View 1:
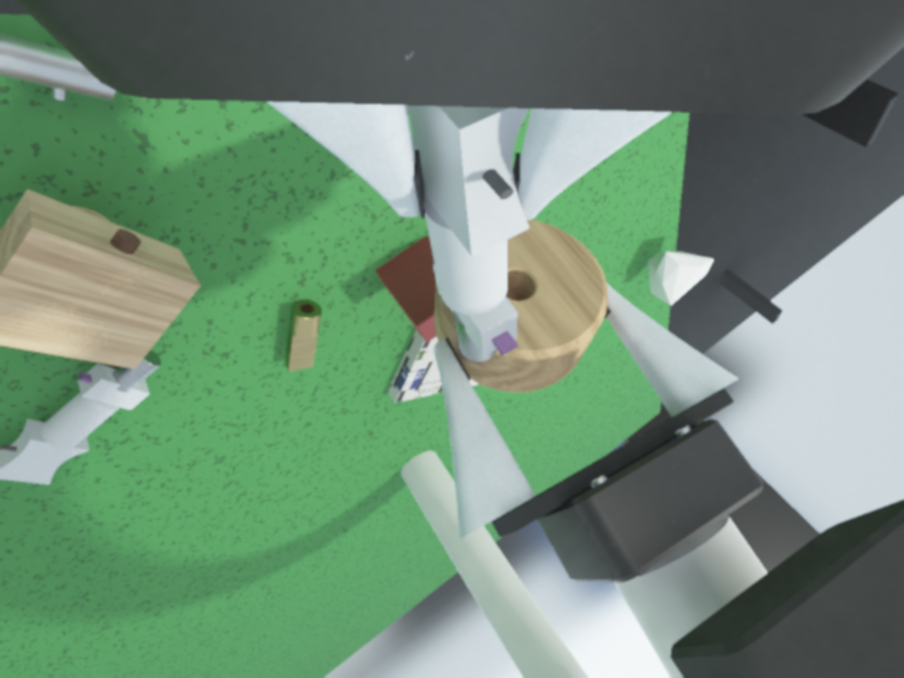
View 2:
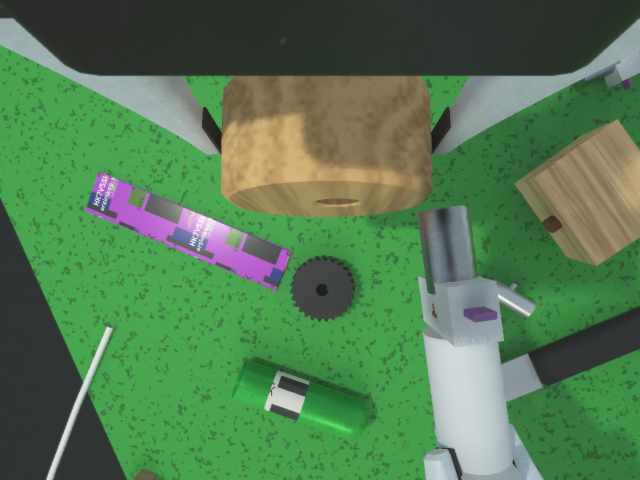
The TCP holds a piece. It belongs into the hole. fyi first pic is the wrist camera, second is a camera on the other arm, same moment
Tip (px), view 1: (479, 344)
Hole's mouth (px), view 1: (517, 284)
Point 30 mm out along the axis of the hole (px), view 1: (533, 225)
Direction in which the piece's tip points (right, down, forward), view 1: [0.08, 0.49, 0.87]
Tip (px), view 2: (442, 209)
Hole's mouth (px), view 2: (337, 203)
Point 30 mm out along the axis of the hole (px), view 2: (337, 302)
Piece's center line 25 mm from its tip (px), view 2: (455, 306)
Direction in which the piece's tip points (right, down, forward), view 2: [-0.13, -0.99, 0.00]
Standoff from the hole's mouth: 5 mm
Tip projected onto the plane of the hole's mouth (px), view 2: (441, 190)
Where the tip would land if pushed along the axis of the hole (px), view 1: (477, 351)
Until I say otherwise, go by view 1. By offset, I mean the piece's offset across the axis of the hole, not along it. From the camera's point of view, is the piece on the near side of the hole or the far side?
The near side.
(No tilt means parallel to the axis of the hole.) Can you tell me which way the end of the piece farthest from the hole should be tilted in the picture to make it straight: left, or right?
Right
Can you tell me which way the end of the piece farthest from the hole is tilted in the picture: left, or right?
Left
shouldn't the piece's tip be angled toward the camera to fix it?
yes
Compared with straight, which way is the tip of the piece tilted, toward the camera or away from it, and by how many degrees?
Away from the camera, 2.0°
